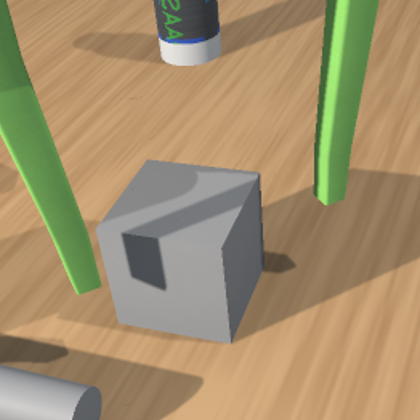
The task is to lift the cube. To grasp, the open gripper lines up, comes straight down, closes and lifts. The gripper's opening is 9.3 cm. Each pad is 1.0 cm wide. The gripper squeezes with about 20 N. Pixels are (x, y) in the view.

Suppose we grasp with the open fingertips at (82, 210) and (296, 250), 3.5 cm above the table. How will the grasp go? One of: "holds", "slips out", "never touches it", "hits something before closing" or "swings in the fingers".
holds
